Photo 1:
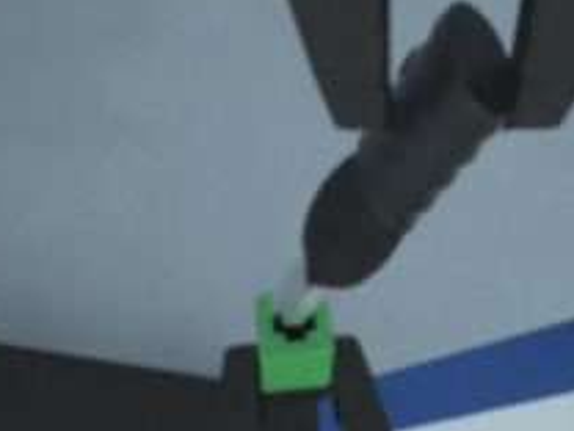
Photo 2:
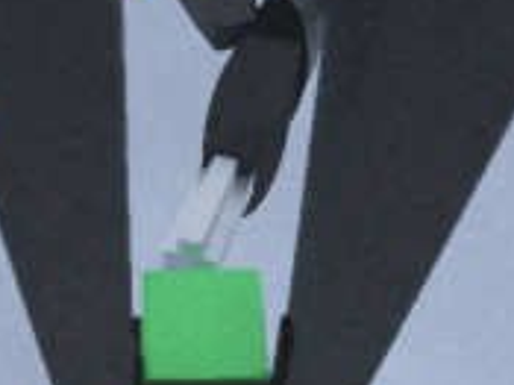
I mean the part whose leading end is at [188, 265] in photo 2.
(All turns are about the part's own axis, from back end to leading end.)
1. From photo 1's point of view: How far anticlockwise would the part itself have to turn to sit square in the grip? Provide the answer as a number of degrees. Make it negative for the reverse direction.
-9
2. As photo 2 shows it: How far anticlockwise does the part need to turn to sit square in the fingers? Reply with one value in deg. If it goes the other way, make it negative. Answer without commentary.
9
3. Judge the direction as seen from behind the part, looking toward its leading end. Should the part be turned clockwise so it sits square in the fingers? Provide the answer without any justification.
yes
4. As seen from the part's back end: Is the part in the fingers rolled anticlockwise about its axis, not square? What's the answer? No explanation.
yes
